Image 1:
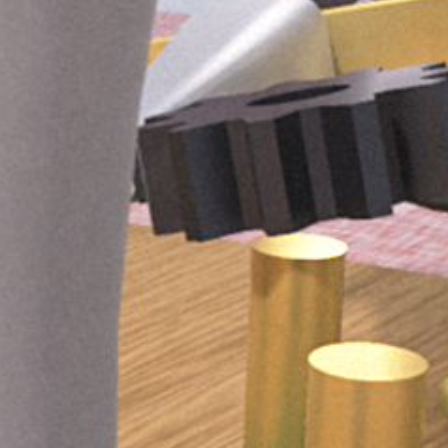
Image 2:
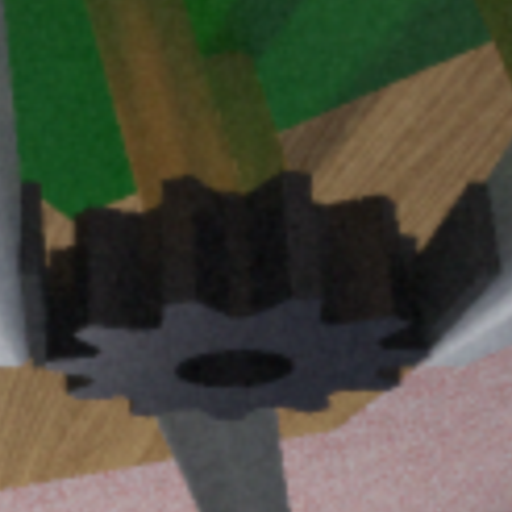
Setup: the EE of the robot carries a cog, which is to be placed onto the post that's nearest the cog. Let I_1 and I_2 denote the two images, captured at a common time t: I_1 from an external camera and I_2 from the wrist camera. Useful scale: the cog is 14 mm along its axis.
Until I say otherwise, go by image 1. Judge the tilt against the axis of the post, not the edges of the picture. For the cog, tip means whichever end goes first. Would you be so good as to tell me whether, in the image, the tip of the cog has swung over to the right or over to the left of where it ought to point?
It has swung 12° over to the right.
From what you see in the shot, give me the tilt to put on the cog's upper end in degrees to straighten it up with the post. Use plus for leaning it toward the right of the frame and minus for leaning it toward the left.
12°
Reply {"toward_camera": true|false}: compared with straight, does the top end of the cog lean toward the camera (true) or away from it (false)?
{"toward_camera": false}
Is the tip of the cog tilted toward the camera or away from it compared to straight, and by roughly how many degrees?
Toward the camera, 3°
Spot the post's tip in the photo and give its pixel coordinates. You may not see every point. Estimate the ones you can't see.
[298, 246]
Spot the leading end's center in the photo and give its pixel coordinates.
[316, 201]
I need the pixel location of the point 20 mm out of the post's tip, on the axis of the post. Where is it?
[305, 99]
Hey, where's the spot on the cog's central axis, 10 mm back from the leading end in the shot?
[303, 127]
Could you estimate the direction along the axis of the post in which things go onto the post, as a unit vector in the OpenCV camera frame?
[-0.01, 0.96, 0.27]
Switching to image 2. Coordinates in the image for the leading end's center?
[228, 258]
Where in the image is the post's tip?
[198, 216]
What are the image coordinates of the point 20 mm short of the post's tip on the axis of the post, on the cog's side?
[241, 363]
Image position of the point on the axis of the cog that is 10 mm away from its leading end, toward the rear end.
[232, 334]
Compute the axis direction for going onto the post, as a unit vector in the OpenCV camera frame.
[-0.22, -0.91, 0.36]
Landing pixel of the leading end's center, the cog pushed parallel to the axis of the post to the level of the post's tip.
[214, 212]
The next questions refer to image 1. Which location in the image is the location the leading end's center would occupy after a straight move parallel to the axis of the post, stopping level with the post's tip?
[313, 247]
